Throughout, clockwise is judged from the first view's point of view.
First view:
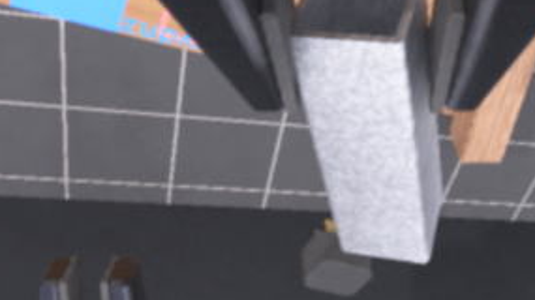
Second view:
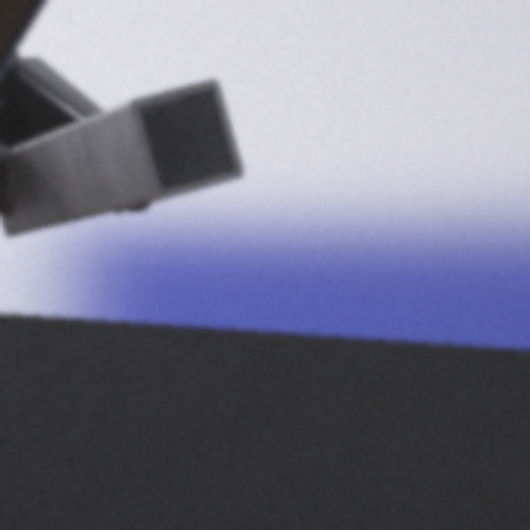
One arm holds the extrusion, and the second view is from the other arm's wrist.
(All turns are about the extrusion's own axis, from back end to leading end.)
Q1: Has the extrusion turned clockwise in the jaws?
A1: yes
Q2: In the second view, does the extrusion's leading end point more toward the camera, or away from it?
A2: toward
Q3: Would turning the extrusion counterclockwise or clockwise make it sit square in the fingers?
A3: counterclockwise
